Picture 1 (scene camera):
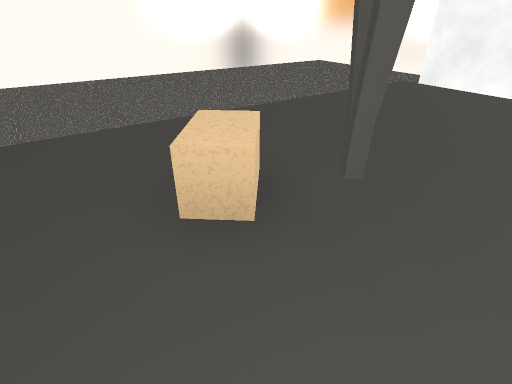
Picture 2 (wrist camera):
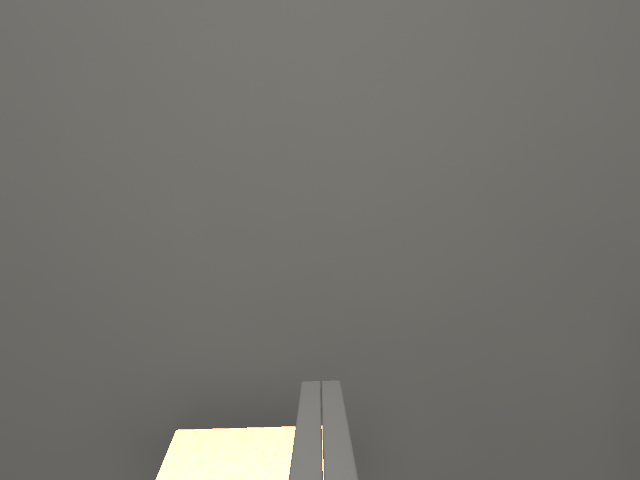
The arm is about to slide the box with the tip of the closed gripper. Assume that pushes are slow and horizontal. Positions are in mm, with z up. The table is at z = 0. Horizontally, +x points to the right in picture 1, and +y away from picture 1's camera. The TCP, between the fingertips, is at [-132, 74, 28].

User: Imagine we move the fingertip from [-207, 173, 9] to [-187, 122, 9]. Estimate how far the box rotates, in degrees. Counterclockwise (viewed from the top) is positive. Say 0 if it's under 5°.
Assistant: -13
